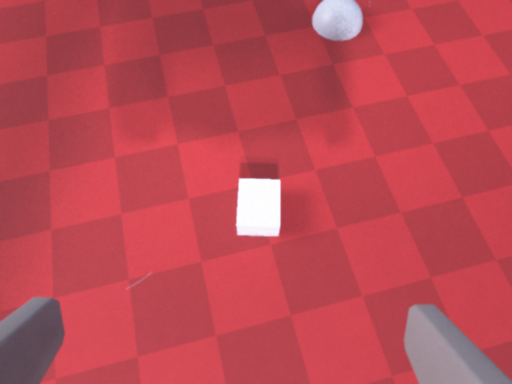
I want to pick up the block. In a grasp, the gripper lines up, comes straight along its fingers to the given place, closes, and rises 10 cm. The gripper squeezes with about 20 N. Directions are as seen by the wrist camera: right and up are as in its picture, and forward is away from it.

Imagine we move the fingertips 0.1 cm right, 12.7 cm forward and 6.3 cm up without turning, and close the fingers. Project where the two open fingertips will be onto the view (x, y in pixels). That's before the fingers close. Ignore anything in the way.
(169, 144) and (325, 147)

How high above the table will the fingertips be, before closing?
1.5 cm

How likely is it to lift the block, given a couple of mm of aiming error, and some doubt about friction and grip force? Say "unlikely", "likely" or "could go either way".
unlikely

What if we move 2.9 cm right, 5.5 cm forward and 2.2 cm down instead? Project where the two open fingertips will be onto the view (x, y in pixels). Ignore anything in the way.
(199, 328) and (425, 332)

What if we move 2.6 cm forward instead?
(100, 293) and (376, 298)
